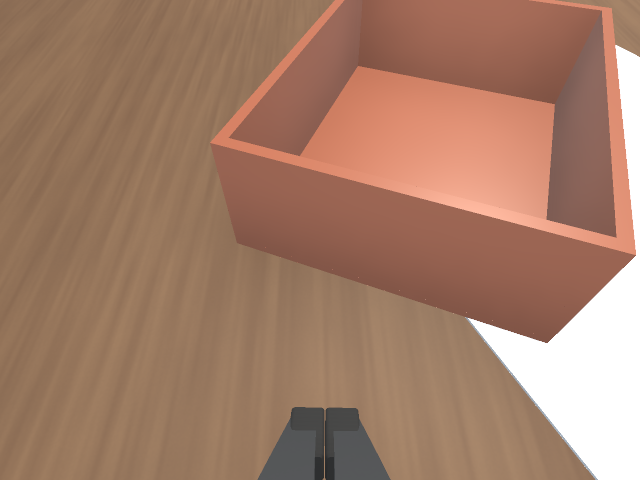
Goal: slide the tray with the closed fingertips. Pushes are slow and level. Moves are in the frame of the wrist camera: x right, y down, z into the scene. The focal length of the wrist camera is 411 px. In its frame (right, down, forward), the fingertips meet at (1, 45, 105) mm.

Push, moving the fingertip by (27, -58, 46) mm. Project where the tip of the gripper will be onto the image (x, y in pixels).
(397, 205)

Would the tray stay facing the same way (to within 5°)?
Yes

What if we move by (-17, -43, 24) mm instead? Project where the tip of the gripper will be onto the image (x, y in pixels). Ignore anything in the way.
(268, 246)

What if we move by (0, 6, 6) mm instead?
(324, 433)

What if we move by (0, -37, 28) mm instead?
(323, 265)
